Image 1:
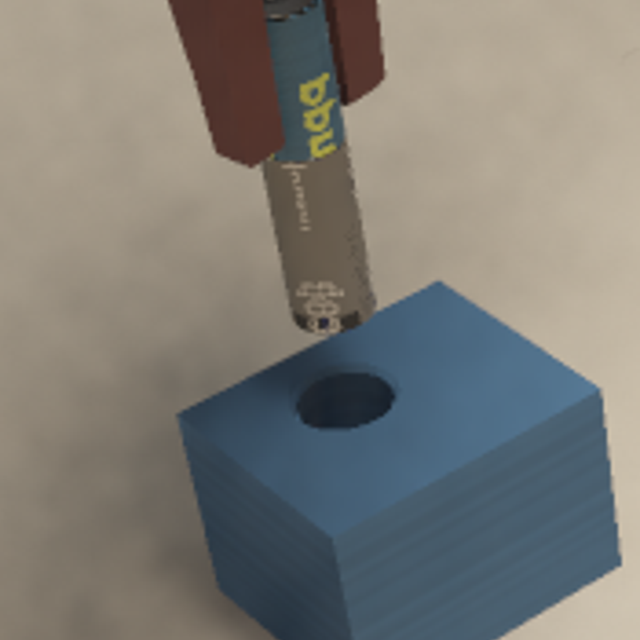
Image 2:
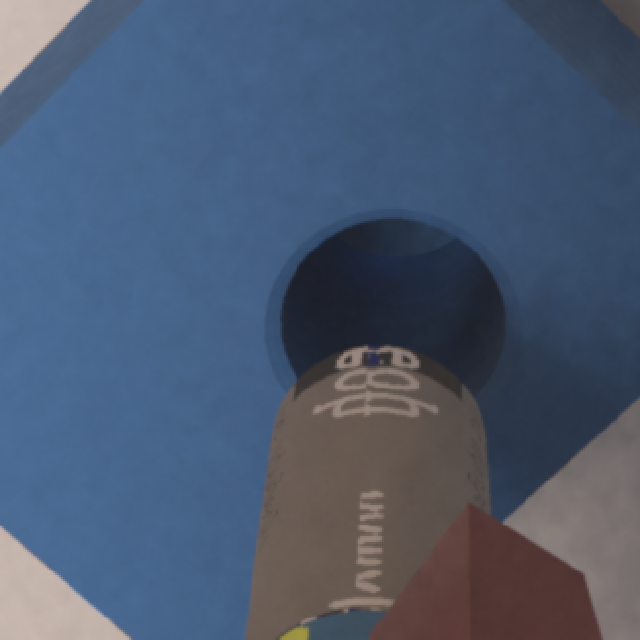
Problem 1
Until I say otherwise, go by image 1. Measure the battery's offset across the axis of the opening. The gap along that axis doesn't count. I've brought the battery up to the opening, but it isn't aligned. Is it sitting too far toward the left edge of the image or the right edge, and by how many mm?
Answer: The right edge, 0.7 mm

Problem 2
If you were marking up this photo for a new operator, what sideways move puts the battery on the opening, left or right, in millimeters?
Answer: Left, 0.7 mm
